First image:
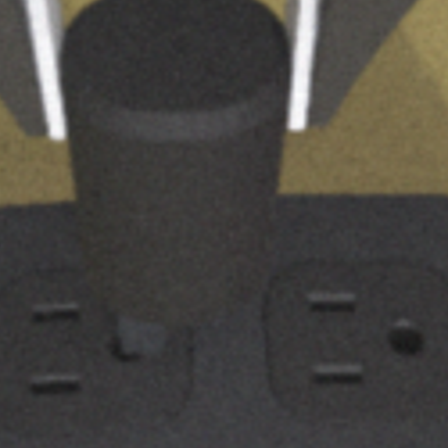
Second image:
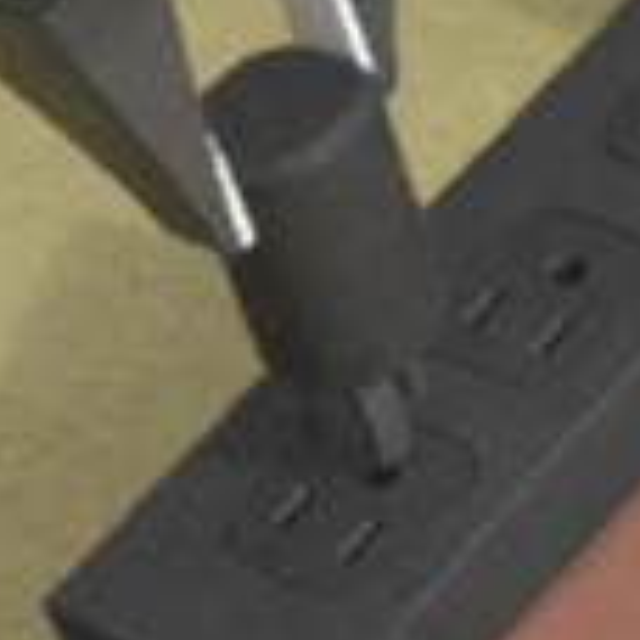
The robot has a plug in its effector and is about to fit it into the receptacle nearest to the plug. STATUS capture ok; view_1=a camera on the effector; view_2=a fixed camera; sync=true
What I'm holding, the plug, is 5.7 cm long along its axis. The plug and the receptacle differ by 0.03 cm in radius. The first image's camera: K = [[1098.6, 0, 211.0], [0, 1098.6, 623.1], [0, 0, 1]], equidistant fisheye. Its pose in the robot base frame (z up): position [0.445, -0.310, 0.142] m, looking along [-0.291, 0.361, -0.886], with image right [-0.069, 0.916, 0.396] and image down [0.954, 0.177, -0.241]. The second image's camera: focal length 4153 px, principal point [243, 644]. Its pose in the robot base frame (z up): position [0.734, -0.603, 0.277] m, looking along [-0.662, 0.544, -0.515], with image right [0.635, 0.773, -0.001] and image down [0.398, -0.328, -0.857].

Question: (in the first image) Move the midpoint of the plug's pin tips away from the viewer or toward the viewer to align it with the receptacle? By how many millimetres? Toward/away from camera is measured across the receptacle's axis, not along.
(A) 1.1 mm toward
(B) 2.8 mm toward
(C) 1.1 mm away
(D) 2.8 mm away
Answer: B
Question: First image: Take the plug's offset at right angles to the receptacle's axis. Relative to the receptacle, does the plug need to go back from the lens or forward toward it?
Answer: Forward toward the lens, 2.8 mm.
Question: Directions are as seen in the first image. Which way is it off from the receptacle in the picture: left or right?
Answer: Right
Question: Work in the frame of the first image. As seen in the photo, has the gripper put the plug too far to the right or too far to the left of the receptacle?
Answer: It has put it too far to the right.
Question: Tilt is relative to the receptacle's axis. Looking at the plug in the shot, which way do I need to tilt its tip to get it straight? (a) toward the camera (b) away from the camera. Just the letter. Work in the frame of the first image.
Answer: b
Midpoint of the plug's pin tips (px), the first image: [176, 313]
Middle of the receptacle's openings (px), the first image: [88, 346]
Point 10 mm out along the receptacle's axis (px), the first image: [81, 314]
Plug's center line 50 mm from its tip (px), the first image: [175, 85]
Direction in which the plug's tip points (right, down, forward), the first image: [-0.03, 0.28, 0.96]
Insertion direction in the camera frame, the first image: [-0.01, 0.25, 0.97]
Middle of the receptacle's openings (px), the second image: [350, 500]
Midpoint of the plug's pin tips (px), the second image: [386, 415]
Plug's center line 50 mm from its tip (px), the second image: [288, 144]
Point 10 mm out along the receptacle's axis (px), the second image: [331, 451]
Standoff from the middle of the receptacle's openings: 2.1 mm
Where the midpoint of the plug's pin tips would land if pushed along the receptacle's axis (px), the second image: [390, 425]
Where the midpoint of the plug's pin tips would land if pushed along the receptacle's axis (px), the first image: [176, 320]
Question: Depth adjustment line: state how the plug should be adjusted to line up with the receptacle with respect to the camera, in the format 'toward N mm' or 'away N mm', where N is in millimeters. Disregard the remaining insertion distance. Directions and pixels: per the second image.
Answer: toward 11.2 mm
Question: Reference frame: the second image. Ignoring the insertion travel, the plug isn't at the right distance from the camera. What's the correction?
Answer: Bring it closer to the camera.
